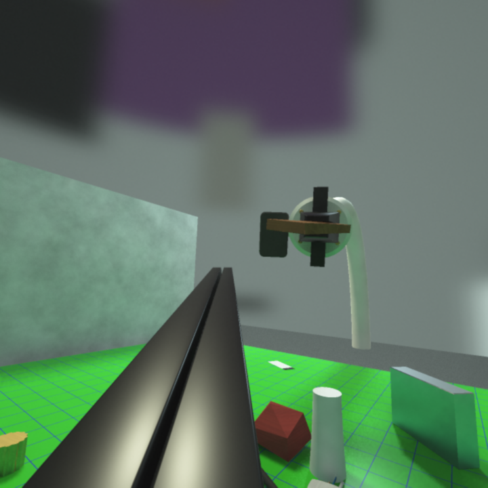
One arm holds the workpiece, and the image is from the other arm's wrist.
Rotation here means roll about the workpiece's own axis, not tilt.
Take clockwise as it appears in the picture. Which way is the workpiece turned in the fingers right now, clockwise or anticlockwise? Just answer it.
Clockwise
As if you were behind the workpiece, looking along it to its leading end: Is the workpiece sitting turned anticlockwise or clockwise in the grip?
Anticlockwise
